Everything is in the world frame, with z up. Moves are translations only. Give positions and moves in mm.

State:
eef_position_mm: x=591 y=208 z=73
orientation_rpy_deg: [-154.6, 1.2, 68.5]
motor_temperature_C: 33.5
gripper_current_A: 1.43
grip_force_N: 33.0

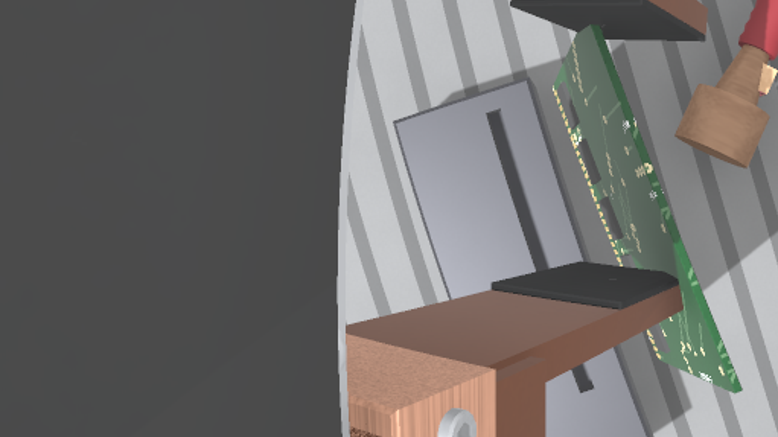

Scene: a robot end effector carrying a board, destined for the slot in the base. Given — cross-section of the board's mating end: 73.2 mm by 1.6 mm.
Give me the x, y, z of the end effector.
x=591 y=208 z=73

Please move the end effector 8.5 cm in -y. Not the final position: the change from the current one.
x=0 y=-85 z=0
